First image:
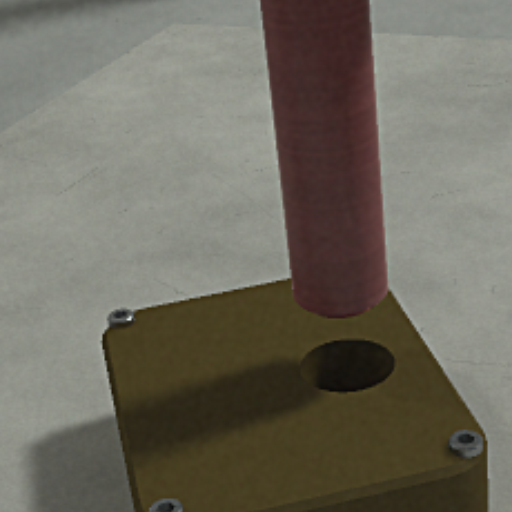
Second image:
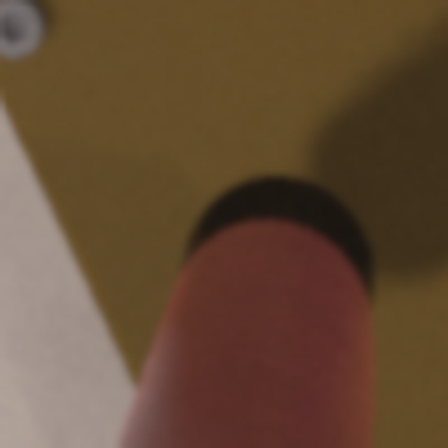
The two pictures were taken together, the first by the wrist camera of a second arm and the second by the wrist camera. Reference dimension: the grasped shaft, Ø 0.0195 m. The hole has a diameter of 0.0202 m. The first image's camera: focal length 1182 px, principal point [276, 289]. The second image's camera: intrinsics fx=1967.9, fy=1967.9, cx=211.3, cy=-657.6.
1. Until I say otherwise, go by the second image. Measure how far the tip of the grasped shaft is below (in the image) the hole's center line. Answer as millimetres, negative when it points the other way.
0
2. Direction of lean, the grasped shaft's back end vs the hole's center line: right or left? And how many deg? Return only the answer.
0 deg
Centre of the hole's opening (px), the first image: [347, 364]
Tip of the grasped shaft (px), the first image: [341, 298]
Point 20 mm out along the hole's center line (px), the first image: [340, 282]
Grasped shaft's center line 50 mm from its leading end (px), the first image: [320, 63]
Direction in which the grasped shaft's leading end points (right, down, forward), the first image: [0.10, 0.86, 0.50]
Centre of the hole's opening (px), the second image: [278, 278]
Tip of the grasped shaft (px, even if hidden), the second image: [270, 324]
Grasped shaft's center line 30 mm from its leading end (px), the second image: [251, 432]
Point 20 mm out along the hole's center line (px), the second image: [268, 335]
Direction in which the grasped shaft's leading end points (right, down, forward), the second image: [0.08, 0.20, 0.98]
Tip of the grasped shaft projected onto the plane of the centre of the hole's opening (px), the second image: [278, 278]
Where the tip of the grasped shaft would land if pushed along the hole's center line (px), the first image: [347, 364]
